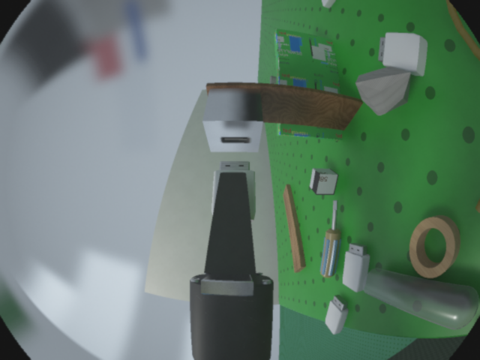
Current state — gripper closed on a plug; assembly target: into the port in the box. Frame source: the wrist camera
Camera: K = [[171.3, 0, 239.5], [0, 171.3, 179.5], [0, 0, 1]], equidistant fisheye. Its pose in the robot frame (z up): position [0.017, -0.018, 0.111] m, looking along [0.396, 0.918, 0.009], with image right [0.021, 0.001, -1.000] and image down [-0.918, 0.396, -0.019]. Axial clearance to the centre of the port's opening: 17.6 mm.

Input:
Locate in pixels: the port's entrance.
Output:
(235, 140)
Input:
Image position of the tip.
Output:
(234, 163)
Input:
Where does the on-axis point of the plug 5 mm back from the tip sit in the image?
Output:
(234, 169)
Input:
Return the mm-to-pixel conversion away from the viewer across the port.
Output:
0.8
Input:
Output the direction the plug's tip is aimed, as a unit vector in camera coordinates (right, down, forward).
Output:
[0.01, -0.92, 0.40]
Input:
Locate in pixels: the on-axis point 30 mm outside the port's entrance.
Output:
(234, 176)
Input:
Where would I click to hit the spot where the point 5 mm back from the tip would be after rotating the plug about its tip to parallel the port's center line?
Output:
(234, 169)
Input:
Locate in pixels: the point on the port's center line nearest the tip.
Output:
(234, 160)
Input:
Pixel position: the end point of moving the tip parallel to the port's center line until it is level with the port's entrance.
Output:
(235, 143)
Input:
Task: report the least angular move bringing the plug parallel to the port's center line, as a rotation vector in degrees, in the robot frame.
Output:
[0, 1, 0]
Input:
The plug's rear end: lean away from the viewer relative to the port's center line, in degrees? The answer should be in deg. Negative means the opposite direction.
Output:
0
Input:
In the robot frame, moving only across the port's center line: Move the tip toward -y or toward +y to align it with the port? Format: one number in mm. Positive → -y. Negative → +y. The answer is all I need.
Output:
4.4
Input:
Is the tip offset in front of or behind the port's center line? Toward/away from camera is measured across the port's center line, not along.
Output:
behind
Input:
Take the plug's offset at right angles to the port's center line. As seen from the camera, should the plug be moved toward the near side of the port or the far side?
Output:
near
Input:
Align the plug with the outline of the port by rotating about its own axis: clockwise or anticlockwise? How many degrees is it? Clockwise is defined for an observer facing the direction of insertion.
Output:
0°
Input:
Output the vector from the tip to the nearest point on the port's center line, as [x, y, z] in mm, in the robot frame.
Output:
[0.0, -4.4, -0.2]
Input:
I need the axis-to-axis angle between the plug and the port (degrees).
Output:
1
